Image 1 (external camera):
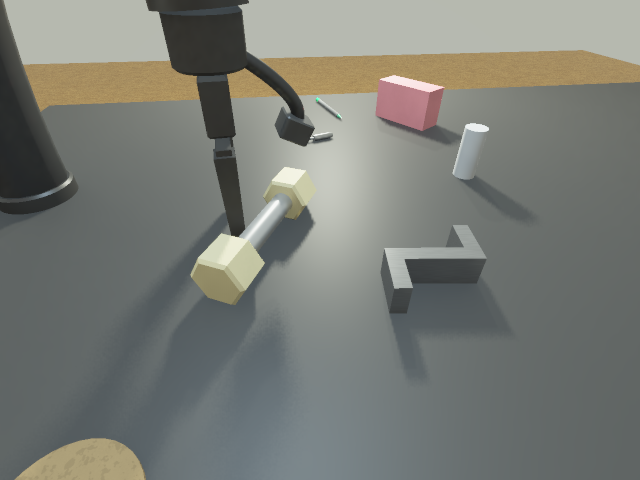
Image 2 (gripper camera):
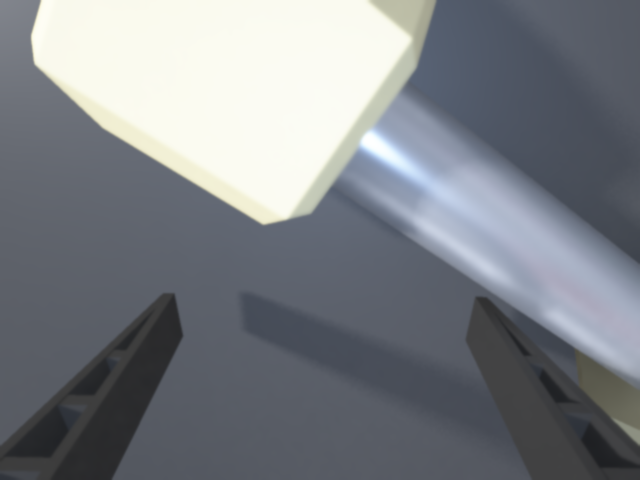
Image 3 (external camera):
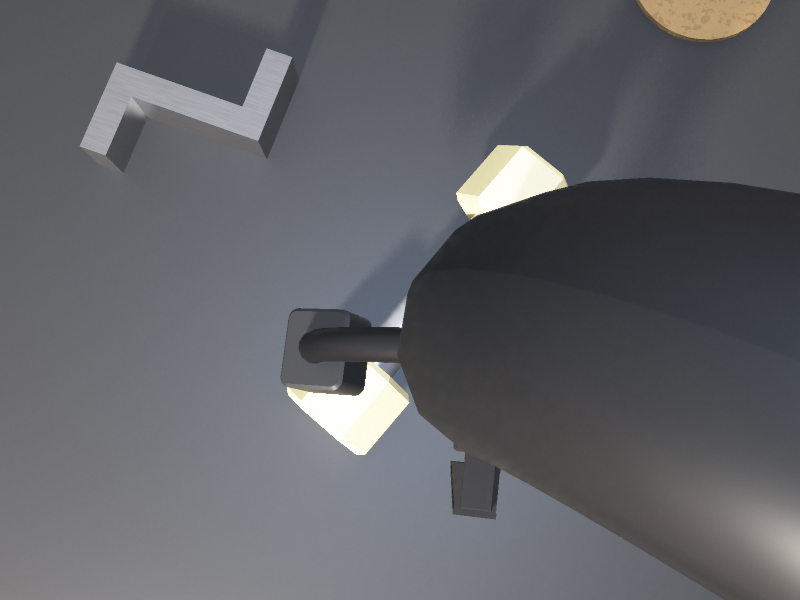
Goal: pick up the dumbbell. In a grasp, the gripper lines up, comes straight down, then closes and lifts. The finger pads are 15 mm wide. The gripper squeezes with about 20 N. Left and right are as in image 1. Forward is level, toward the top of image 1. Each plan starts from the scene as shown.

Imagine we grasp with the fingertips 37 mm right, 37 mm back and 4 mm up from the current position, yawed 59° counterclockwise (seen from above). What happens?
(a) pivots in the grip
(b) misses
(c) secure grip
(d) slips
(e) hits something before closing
c

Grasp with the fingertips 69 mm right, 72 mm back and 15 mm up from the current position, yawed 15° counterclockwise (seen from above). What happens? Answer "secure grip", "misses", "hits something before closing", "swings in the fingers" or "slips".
hits something before closing

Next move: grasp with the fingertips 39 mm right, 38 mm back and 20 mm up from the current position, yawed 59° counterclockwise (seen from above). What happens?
It slips out of the fingers as they lift.
